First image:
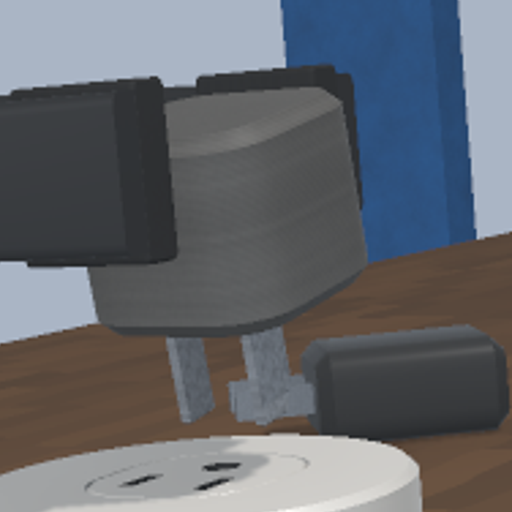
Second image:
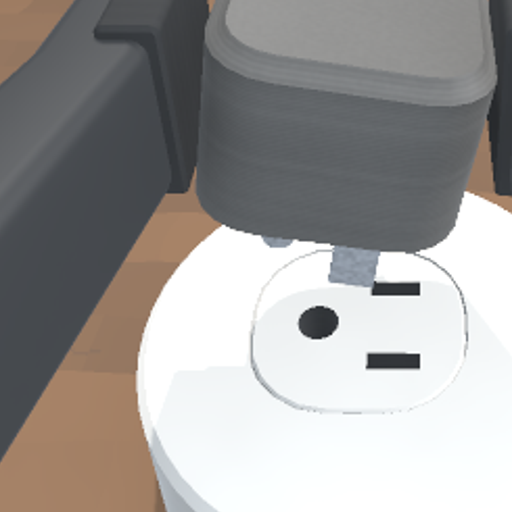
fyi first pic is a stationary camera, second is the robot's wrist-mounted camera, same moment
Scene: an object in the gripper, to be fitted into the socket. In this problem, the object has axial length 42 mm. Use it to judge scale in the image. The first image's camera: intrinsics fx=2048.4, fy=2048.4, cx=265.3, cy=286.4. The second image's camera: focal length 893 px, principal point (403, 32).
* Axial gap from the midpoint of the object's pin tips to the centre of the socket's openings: 9.0 mm
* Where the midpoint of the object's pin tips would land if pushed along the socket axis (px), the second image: (321, 285)

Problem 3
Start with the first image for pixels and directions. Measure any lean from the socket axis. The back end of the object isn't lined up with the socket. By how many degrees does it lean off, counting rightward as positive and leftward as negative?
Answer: -5°

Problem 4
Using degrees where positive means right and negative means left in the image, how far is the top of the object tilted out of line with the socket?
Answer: -5°
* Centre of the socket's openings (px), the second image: (358, 322)
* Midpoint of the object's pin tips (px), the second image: (317, 244)
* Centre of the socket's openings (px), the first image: (197, 474)
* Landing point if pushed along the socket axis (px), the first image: (260, 467)
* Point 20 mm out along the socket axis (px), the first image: (185, 335)
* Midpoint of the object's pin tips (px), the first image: (255, 405)

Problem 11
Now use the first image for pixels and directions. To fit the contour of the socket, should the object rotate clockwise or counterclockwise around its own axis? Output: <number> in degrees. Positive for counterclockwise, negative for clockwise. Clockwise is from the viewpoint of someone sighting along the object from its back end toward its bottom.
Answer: 0
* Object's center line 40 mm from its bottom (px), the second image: (356, 16)
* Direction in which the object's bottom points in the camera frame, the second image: [-0.17, 0.82, 0.54]

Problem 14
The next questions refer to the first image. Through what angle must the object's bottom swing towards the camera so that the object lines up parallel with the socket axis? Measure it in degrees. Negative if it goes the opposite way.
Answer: +8

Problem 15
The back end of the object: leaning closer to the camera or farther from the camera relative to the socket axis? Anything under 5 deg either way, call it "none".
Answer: Closer
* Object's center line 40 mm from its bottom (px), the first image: (204, 132)
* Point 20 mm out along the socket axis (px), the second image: (354, 225)
